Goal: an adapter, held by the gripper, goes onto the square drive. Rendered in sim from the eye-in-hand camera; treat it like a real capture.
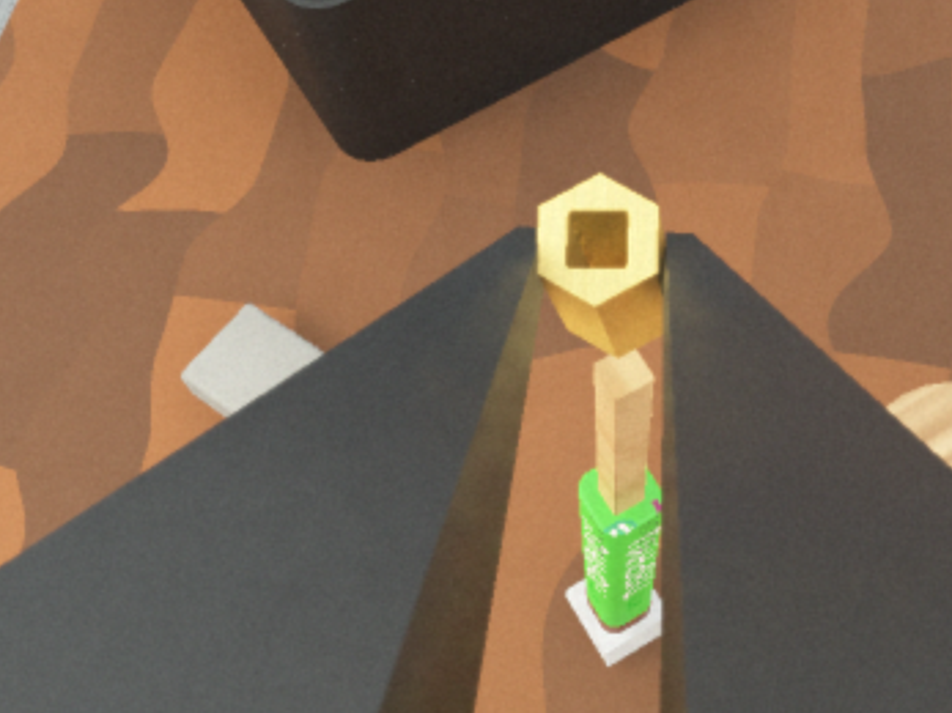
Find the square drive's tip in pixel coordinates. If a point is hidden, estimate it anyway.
x=623, y=371
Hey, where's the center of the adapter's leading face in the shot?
x=619, y=302
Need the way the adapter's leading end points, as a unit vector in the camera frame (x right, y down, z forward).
[0.12, 0.26, 0.96]
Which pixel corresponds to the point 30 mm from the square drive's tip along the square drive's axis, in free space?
x=626, y=273
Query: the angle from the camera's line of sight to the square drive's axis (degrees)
23
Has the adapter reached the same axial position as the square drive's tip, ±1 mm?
No
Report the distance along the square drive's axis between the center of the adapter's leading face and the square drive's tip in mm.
18.6 mm
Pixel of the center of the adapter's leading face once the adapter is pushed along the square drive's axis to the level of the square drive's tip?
x=619, y=359
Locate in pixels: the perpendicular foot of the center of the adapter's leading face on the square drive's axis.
x=625, y=314
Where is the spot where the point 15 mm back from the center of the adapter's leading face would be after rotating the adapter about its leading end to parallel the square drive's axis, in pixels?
x=620, y=245
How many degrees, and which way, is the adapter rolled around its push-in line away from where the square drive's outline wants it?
34° clockwise.
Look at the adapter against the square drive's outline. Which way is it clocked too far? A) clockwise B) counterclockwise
A
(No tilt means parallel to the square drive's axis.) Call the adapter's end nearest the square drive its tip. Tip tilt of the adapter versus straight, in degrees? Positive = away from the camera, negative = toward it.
+10°
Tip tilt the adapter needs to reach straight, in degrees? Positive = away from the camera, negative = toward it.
-10°
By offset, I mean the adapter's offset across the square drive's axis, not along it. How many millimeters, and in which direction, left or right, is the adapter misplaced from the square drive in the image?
0.7 mm, left
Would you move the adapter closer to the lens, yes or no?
Yes
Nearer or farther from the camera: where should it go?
nearer
